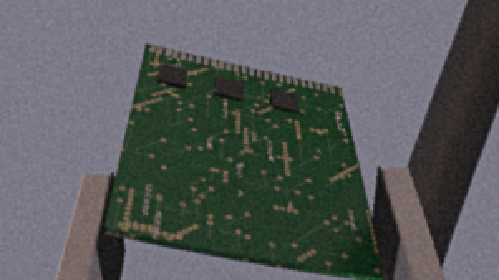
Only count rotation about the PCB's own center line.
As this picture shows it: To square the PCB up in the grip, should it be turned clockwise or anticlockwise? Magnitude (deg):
anticlockwise, 16°
